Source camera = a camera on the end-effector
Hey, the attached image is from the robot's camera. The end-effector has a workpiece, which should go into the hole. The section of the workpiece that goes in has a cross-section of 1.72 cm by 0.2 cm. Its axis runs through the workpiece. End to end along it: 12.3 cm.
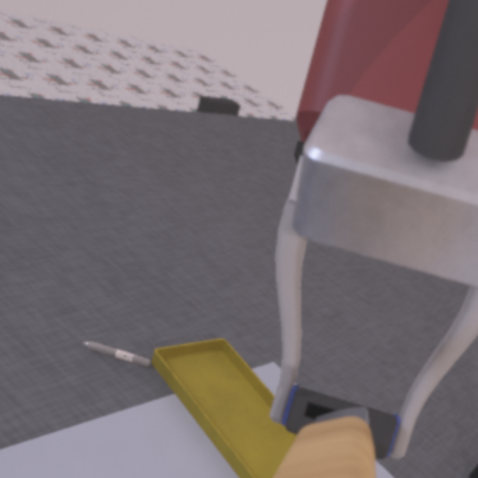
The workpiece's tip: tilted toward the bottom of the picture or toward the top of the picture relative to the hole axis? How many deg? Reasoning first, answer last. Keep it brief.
Tip at [342, 411]
50 mm back along its center line: [336, 441]
If it were straight, that would be at [350, 404]
The difference has a component of 37.0 px toward the bottom of the picture
At about 3.82 px/mm, that's 37.0 / 3.82 = 9.7 mm
Its tail end leans asin(9.7 / 50) = 11° that way, so its tip points toward the top of the picture
Answer: 11 degrees up

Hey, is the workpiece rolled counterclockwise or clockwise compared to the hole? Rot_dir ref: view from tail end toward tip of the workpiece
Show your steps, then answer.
Across its tip, its midline runs from [335, 412] to [350, 409]
Matched to the hole, that would run from [335, 408] to [350, 413]
So it's rolled about 29° counterclockwise
Answer: counterclockwise

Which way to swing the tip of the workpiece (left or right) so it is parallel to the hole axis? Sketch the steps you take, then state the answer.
Tip at [342, 411]
50 mm back along its center line: [336, 441]
If it were straight, that would be at [350, 404]
The difference has a component of 14.5 px left
At about 3.83 px/mm, that's 14.5 / 3.83 = 3.8 mm
Its tail end leans asin(3.8 / 50) = 4° that way, so its tip points right
Answer: left

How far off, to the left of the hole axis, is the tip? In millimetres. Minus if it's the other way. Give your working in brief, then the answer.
Tip at [342, 411], hole at [332, 416]
Gap along the axis ≈ 17.6 mm
Pushed straight in, it lands at [341, 412]
Its miss has a component of 8.9 px right
Scale that way ≈ 2.64 px/mm
Offset = 8.9 / 2.64 = 3.4 mm
Answer: -3.4
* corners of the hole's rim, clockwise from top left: [307, 401], [360, 417], [356, 432], [303, 416]
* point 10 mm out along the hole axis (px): [332, 415]
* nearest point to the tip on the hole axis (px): [333, 415]
